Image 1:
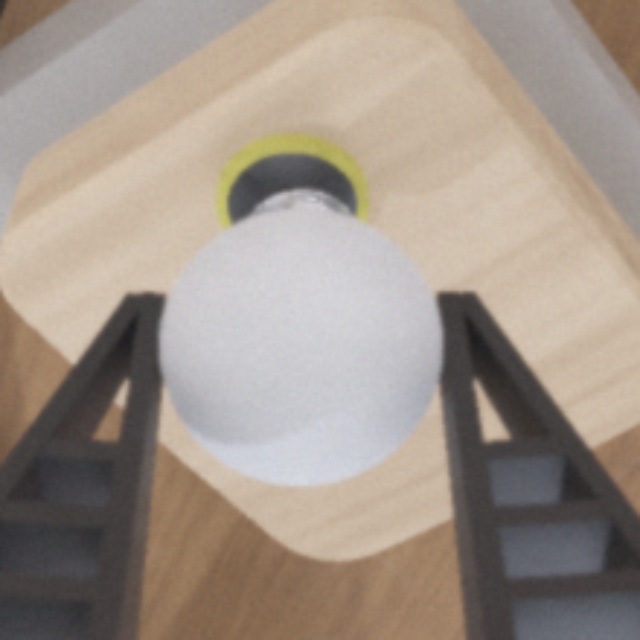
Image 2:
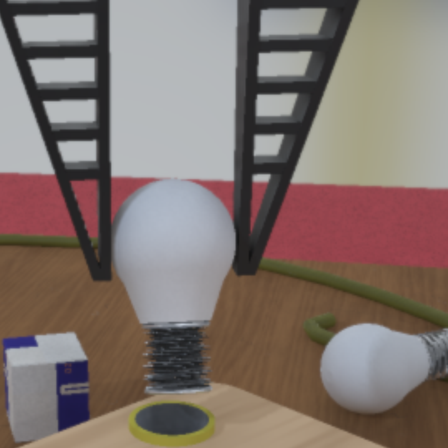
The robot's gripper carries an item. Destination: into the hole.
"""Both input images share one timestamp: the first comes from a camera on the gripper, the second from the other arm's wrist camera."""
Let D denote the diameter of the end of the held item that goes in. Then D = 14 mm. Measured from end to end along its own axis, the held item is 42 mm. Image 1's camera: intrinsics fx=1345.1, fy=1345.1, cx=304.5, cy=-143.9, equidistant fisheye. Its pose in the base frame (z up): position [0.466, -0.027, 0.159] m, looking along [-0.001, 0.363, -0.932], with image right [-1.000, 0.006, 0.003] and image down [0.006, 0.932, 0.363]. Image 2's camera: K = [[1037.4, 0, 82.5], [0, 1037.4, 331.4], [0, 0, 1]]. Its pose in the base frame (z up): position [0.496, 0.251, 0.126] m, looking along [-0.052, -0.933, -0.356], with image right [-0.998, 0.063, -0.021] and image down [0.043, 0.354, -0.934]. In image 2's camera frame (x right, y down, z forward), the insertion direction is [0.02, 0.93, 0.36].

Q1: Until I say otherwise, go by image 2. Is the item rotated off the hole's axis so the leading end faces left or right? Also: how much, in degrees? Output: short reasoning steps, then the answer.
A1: Leading end at (178, 392)
30 mm back along its center line: (171, 240)
If it were straight, that would be at (180, 246)
The difference has a component of 8.5 px left
At about 5.21 px/mm, that's 8.5 / 5.21 = 1.6 mm
Its rear end leans asin(1.6 / 30) = 3° that way, so its leading end points right
So: Right, 3°
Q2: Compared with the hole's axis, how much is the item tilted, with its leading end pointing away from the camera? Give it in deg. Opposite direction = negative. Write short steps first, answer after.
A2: If it were straight, the item would be seen about 66° from end-on
It's seen about 86° from end-on
Its rear end leans 86 - 66 = 20° farther from the camera, so its leading end points closer to the camera
So: -20
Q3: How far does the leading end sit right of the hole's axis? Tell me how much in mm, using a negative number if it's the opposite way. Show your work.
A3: Leading end at (178, 392), hole at (171, 418)
Gap along the axis ≈ 6.2 mm
Pushed straight in, it lands at (178, 420)
Its miss has a component of 6.3 px right
Scale that way ≈ 5.0 px/mm
Offset = 6.3 / 5.0 = 1.3 mm
So: +1.3
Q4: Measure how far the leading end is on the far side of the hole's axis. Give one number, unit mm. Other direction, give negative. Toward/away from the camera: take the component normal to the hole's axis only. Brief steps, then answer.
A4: Image 2: leading end at (178, 392), hole at (171, 418)
Image 1: leading end at (302, 247), hole at (292, 206)
Let g be the gap along the axis, d the offset away from image 2's camera, and s the offset to the right in image 2
s ≈ 1.3 mm
In image 2 it looks 5.2 mm out along the axis: 0.9 g + 0.43 d = 5.2
In image 1 it looks 4.5 mm out along the axis: 0.59 g - 0.8 d + 0.11 s = 4.5
Solving: g = 6.2 mm, d = -0.9 mm
So: -0.9
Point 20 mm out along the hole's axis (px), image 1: (291, 321)
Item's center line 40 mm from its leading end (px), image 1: (300, 393)
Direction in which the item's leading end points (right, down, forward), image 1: [0.00, -0.02, 1.00]
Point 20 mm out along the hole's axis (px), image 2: (172, 325)
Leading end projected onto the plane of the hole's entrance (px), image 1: (302, 213)
